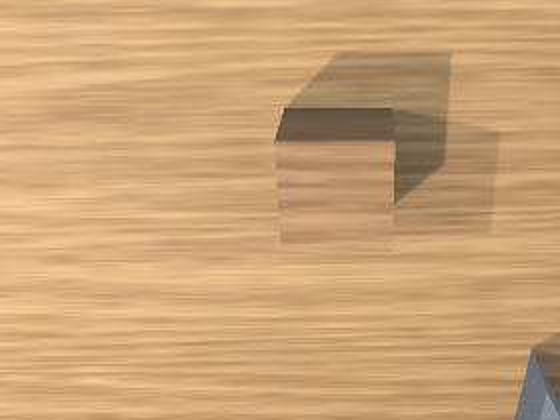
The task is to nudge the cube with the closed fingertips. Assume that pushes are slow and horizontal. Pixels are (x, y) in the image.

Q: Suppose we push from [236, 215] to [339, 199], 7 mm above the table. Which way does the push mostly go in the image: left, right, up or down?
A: right

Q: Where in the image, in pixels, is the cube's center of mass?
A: [337, 178]

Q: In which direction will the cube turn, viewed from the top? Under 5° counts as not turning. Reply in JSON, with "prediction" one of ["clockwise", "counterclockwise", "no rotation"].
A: {"prediction": "counterclockwise"}
